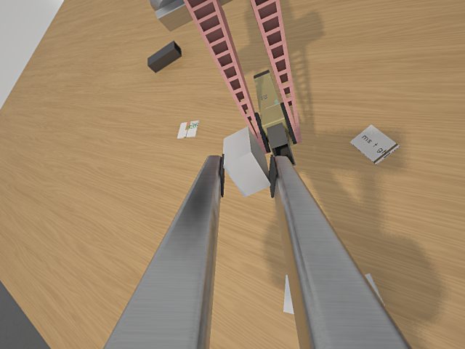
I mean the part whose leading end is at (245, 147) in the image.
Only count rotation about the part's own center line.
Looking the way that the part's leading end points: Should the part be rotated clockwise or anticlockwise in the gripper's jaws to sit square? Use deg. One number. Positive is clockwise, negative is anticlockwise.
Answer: 30
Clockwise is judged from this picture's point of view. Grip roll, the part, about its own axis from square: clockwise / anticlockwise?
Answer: anticlockwise
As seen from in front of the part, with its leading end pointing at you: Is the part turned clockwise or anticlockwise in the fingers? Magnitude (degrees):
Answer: 30° clockwise
